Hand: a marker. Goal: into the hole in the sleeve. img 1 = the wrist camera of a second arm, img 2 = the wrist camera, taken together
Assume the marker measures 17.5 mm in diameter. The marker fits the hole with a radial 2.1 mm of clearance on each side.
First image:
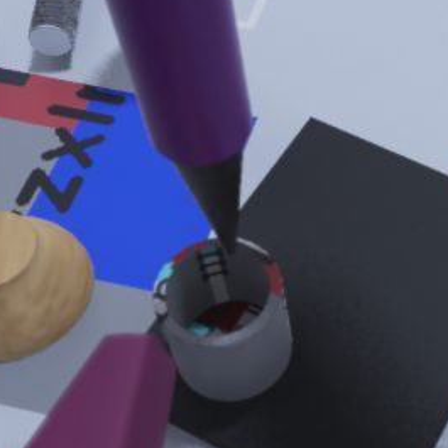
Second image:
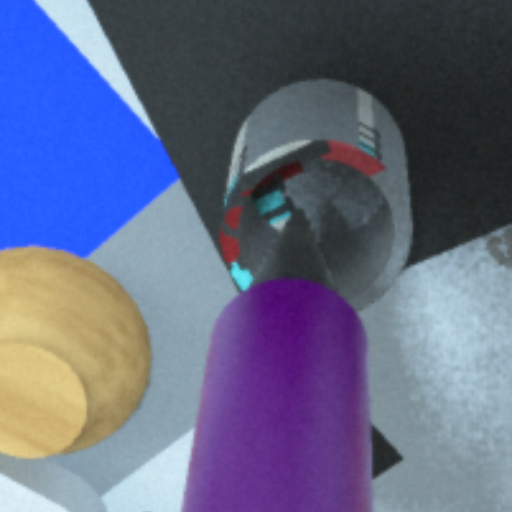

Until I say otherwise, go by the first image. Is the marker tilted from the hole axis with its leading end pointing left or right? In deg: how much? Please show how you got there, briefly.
Leading end at [231, 251]
50 mm back along its center line: [191, 84]
If it were straight, that would be at [191, 84]
The difference has a component of 0.0 px right
At about 6.37 px/mm, that's 0.0 / 6.37 = 0.0 mm
Its back end leans asin(0.0 / 50) = 0° that way
Answer: 0°
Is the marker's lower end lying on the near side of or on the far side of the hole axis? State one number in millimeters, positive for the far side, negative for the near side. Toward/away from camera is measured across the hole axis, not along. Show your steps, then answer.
The first image: leading end at [231, 251], hole at [217, 289]
The second image: leading end at [298, 214], hole at [315, 235]
Let g be the gap along the axis, d the offset away from the first image's camera, and s the offset to the right in the first image
s ≈ 4.6 mm
In the first image it looks 6.8 mm out along the axis: 0.52 g + 0.85 d - 0.02 s = 6.8
In the second image it looks -2.4 mm across the axis (right is positive): -0.95 d + 0.3 s = -2.4
Solving: g = 6.7 mm, d = 4.0 mm
Answer: 4.0
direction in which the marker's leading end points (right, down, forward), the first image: [-0.04, 0.56, 0.83]
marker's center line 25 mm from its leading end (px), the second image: [292, 294]
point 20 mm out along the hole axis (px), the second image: [312, 296]
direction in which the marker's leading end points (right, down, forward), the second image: [0.08, -0.59, 0.80]
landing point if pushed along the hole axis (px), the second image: [299, 195]
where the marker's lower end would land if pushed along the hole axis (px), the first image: [235, 268]
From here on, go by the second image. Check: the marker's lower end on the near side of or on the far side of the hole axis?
near side
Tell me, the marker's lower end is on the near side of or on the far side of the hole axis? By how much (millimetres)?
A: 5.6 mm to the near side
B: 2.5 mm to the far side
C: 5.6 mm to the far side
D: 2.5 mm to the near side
A
